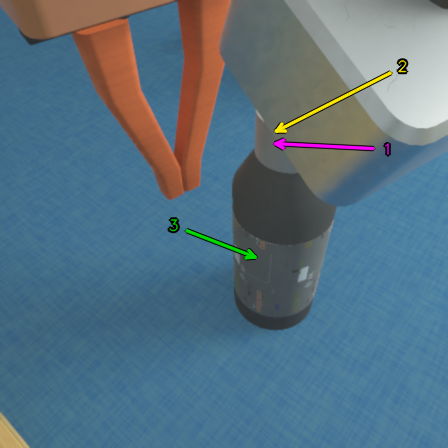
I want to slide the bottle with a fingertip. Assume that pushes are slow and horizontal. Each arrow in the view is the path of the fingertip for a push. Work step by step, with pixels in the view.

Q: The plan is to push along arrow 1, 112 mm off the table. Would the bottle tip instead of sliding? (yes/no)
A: Center of mass: (279, 235)
Path: (373, 148) to (275, 143)
The push is 112 mm up, and the edge of the base is 23 mm past the center of mass.
Tipping takes table friction over about 0.2, and most tables have more.
Answer: yes
